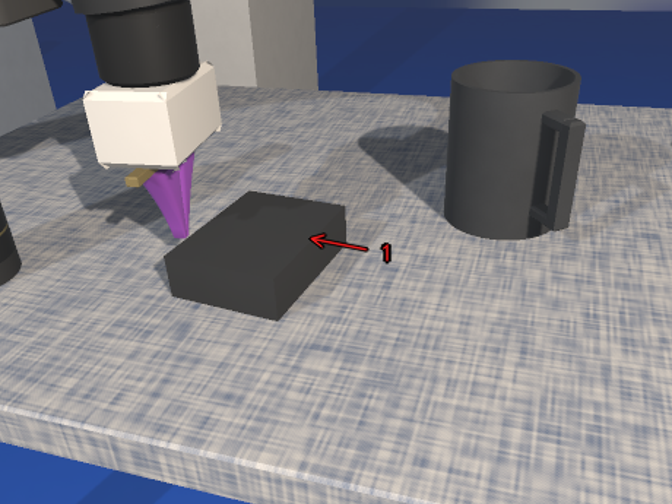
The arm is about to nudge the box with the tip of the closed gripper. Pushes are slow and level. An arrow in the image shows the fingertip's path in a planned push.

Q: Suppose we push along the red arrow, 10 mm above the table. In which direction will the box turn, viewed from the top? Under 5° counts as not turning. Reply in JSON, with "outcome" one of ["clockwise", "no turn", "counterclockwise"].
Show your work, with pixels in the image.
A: The push goes from [366, 249] to [311, 238].
In the image, it goes mostly left.
The center of mass is at [262, 249]. Projected to the push's height, it's at [262, 256].
The push's line passes above the center of mass.
Pushing left, above the center of mass, turns it counterclockwise.
Answer: {"outcome": "counterclockwise"}
